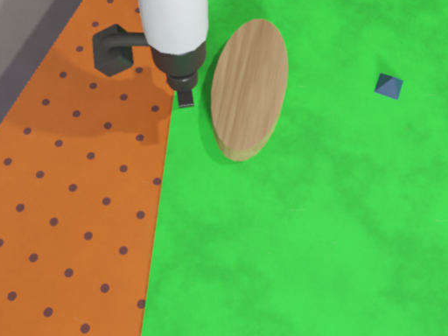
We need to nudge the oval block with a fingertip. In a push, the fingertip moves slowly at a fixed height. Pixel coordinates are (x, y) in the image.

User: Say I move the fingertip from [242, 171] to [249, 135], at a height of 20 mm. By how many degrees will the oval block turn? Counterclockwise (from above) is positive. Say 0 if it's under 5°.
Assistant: 0
